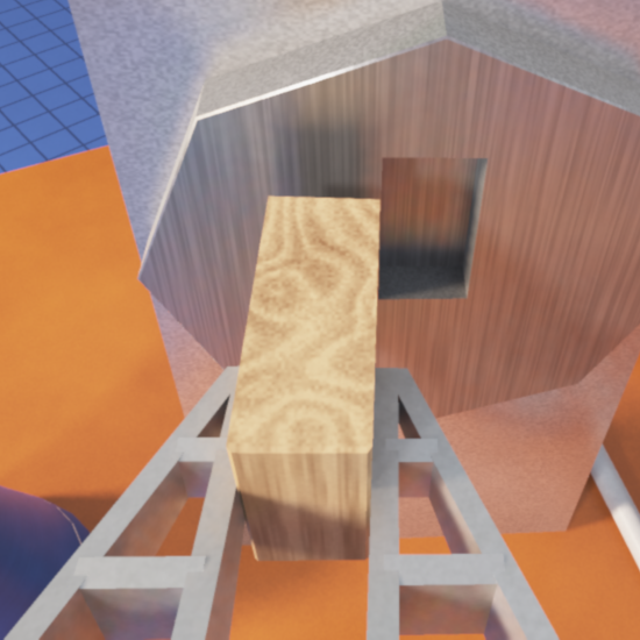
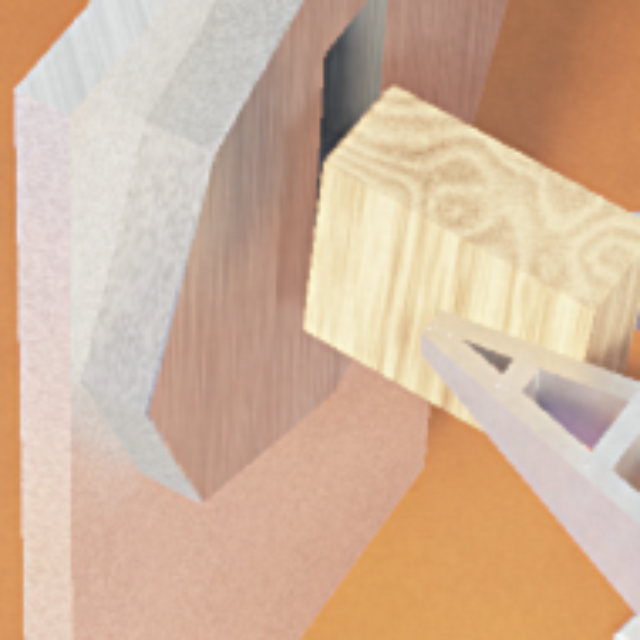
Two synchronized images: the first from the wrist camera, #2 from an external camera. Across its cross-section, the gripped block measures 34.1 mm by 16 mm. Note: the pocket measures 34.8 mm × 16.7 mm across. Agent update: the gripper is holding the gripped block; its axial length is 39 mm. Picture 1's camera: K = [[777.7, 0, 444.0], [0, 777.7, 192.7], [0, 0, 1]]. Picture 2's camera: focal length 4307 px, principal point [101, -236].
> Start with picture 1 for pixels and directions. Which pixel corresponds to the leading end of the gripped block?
[327, 268]
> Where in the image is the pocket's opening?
[428, 234]
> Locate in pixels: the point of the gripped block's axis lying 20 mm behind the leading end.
[318, 378]
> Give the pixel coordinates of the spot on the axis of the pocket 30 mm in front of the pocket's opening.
[441, 384]
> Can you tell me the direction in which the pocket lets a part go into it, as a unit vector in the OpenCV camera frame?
[-0.08, -0.68, 0.73]
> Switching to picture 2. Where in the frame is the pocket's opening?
[351, 103]
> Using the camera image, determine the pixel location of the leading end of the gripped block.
[345, 207]
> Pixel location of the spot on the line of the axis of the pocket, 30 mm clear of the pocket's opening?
[551, 197]
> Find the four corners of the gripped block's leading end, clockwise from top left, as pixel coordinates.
[387, 88], [364, 250], [303, 322], [324, 161]
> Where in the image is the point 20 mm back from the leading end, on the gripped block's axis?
[477, 280]
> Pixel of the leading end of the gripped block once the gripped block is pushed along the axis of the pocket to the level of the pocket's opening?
[286, 179]
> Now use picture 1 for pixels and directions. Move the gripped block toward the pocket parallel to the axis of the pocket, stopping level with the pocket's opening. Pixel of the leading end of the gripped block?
[329, 229]
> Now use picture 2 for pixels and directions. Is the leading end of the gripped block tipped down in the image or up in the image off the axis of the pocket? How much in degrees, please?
3.4° up
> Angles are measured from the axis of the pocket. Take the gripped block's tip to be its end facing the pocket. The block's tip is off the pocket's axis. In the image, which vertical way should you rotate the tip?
Down
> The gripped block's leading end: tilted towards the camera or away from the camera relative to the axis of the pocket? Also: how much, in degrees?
0.9° towards
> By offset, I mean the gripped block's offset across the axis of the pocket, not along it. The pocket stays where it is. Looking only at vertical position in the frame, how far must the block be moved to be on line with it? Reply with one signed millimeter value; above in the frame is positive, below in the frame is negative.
+13 mm
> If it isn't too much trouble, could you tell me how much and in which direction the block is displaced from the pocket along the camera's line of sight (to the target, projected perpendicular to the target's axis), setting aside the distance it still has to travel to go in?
11 mm toward the camera
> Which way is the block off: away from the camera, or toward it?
toward
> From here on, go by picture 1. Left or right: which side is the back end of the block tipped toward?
Left
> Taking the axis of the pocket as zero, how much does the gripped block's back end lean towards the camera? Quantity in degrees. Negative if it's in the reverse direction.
-2.8
